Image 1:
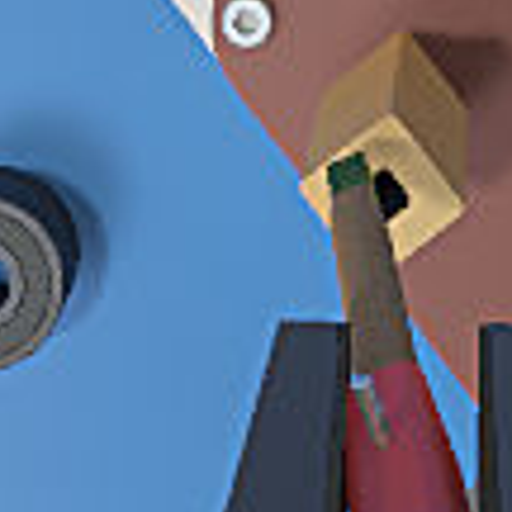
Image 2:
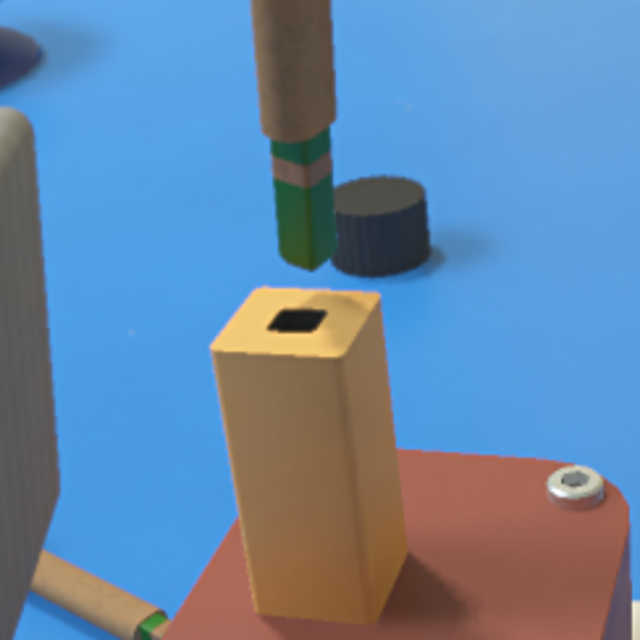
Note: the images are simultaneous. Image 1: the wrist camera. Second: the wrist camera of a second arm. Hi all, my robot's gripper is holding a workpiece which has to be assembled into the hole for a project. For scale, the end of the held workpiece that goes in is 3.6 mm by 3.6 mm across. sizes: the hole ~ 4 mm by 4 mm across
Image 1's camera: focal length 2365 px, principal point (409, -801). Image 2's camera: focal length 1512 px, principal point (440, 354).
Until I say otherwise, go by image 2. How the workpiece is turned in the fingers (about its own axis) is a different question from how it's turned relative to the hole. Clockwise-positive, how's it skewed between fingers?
-22°
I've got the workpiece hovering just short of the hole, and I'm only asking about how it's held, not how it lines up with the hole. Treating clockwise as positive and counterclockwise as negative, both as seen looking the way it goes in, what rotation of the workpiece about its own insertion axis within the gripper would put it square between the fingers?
22°
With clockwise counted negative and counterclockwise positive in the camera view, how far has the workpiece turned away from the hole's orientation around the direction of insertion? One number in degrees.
-17°
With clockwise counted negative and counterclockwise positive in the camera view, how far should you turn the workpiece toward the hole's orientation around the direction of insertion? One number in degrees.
+17°
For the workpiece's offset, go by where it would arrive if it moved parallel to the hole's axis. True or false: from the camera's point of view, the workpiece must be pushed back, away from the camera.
False
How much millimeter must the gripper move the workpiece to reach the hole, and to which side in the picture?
1.5 mm to the left
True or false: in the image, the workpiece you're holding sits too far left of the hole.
False
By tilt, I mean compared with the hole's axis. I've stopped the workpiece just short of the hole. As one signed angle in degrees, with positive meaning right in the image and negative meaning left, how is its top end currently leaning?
3°
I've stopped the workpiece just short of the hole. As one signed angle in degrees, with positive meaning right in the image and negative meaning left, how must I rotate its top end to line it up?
-3°
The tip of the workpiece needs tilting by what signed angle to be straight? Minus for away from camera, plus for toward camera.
+7°
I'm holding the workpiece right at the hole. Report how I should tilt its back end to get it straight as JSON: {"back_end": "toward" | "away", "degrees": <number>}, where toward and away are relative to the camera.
{"back_end": "away", "degrees": 7}
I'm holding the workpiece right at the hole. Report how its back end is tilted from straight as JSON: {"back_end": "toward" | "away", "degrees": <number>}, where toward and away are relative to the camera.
{"back_end": "toward", "degrees": 7}
